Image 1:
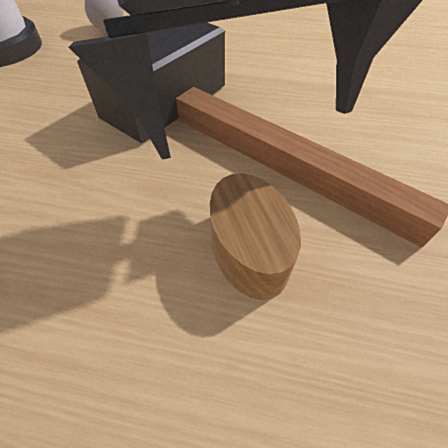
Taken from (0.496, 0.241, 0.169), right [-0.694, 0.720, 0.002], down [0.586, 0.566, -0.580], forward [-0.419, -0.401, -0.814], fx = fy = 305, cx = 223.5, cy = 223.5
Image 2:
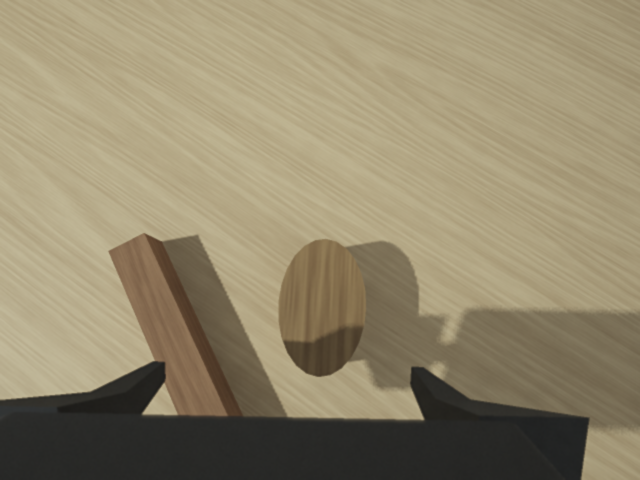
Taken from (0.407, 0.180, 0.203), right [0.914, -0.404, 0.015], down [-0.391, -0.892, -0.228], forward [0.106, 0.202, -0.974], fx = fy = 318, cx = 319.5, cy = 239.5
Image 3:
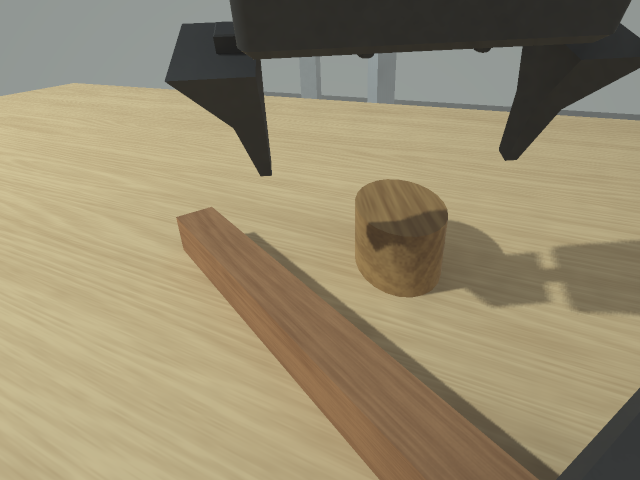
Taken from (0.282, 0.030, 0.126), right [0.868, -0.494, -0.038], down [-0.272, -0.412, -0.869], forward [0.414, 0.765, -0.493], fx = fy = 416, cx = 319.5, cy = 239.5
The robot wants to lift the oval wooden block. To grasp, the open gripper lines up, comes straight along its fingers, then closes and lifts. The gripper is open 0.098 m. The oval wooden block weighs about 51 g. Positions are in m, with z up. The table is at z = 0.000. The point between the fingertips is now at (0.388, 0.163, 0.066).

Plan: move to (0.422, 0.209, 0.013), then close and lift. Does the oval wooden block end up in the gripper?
Yes

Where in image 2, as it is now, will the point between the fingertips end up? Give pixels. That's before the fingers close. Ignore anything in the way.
(318, 258)

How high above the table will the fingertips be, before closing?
0.013 m

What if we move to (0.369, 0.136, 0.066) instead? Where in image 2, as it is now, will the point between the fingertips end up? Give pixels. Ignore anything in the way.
(268, 466)

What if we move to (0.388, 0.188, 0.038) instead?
(274, 315)
